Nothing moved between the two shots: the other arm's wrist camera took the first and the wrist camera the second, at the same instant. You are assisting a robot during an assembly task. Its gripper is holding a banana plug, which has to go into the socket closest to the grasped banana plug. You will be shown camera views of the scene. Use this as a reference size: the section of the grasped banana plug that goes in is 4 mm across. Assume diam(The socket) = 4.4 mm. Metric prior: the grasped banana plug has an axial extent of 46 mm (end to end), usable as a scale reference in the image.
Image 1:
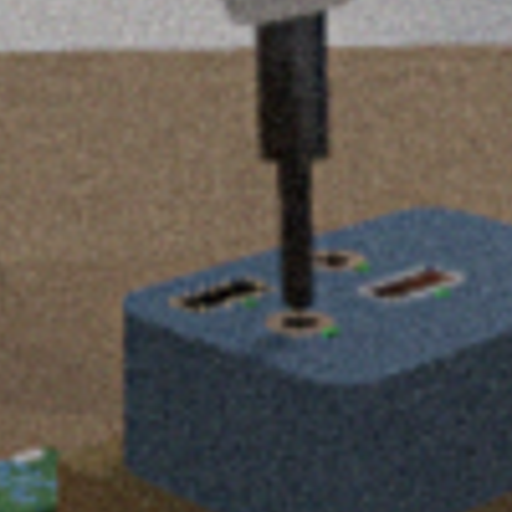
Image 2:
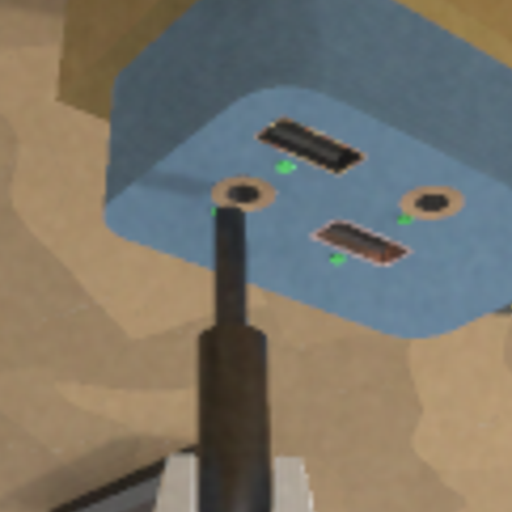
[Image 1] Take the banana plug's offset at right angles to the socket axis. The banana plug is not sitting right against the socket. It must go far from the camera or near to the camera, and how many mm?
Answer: Far from the camera, by 2 mm.
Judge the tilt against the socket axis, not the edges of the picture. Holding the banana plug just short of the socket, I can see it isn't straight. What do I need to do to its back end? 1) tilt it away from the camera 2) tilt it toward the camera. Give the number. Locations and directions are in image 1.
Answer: 2
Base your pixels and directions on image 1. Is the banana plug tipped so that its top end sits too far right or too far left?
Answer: left
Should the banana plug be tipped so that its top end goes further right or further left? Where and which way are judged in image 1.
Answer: right
